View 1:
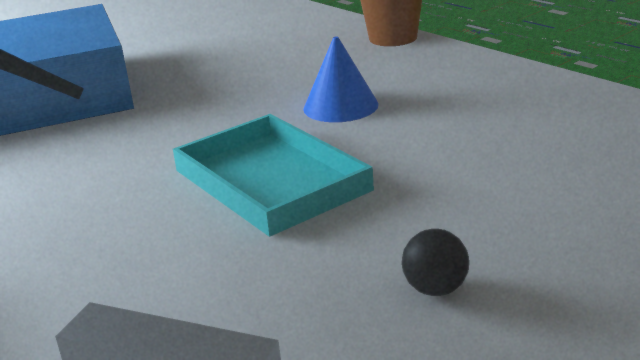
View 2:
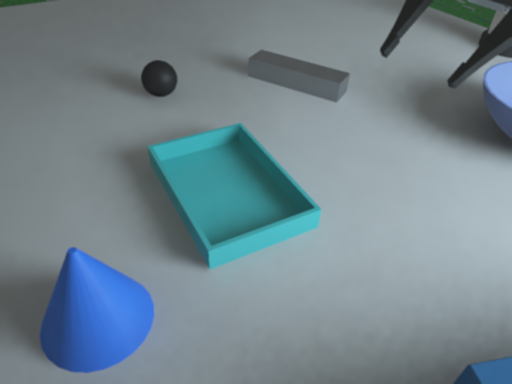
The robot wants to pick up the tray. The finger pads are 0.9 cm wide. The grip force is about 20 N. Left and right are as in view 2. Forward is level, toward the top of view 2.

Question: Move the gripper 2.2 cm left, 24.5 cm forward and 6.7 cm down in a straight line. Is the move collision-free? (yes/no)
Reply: yes
